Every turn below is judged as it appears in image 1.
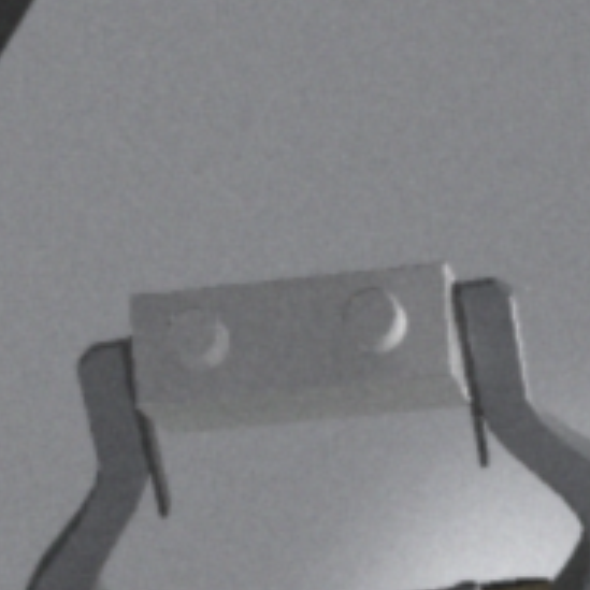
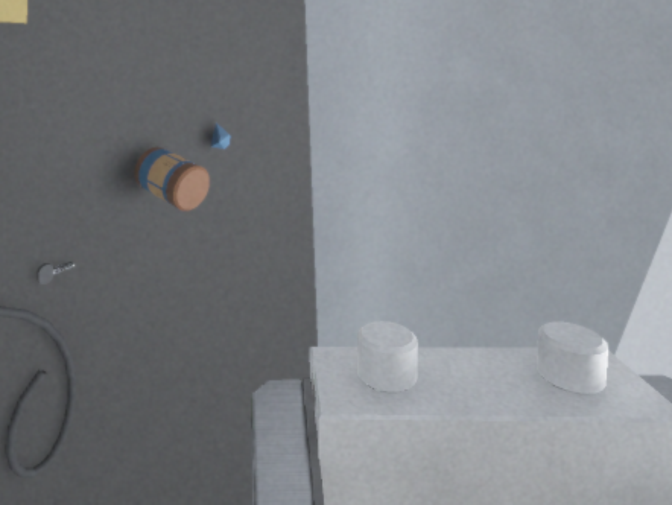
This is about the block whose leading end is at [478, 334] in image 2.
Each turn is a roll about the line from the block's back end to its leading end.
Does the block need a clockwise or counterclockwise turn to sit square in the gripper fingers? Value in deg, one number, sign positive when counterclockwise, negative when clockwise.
4
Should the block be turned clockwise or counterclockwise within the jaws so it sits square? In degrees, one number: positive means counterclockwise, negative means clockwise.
4
